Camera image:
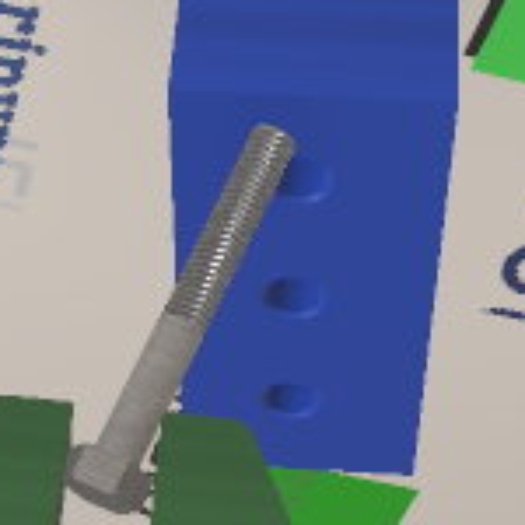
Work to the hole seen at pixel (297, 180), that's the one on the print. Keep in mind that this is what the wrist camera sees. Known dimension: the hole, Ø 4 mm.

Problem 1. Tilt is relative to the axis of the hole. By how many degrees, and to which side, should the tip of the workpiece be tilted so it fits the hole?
20.1° to the left
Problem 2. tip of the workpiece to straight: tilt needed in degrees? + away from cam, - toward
+16.9°
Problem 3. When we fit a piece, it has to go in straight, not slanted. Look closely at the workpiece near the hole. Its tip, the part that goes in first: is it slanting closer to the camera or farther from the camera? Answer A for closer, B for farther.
A
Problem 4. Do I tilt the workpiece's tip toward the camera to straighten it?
No.
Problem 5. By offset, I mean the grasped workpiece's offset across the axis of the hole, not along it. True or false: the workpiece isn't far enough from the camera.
True
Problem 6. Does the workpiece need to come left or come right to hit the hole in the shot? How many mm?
Right, 1.6 mm
